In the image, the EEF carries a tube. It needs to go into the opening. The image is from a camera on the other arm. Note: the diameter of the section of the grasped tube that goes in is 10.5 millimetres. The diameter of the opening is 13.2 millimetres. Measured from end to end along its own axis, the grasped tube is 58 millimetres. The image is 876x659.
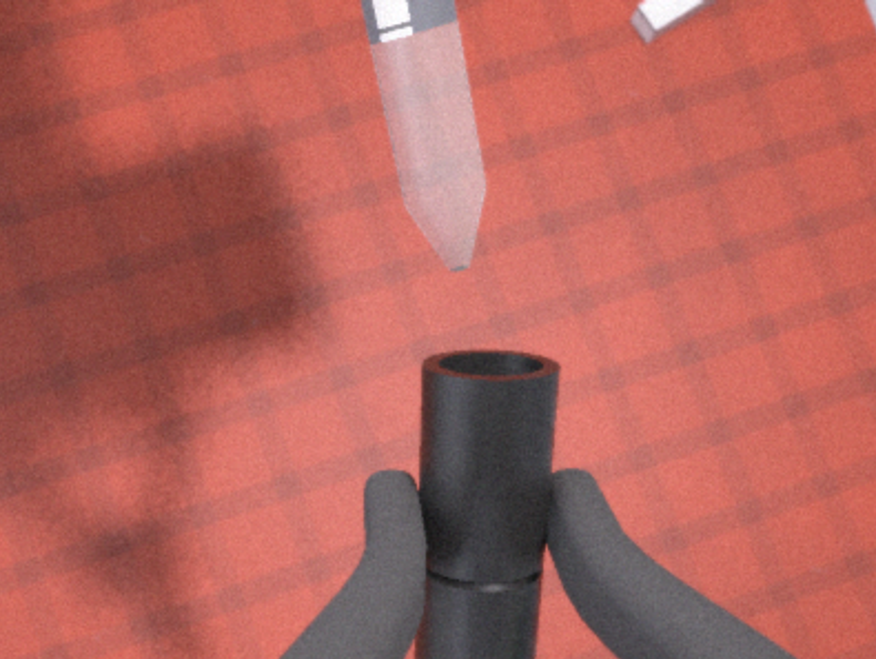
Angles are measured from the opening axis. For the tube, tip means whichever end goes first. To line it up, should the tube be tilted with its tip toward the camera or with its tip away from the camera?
Tilt it 7° with its tip toward the camera.
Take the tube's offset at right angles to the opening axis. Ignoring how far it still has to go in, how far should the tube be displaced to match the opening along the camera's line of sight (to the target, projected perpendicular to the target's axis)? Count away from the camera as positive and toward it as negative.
-9.1 mm
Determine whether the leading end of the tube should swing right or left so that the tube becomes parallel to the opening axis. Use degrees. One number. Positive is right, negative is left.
-13
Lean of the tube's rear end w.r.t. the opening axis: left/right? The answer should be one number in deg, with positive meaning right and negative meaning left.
-13
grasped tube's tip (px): (459, 268)
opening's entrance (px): (490, 363)
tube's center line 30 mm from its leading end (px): (410, 16)
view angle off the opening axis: 77°
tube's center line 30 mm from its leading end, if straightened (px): (470, 9)
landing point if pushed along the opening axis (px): (456, 348)
